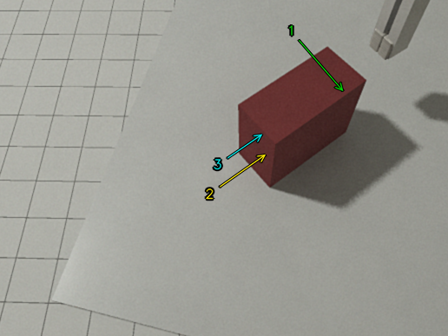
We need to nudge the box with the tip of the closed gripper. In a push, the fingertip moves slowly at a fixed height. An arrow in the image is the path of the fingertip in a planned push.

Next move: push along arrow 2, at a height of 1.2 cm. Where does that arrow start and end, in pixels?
From (219, 186) to (264, 155)

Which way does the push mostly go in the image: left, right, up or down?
right

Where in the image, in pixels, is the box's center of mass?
(297, 119)

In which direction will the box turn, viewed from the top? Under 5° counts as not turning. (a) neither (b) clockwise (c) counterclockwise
a
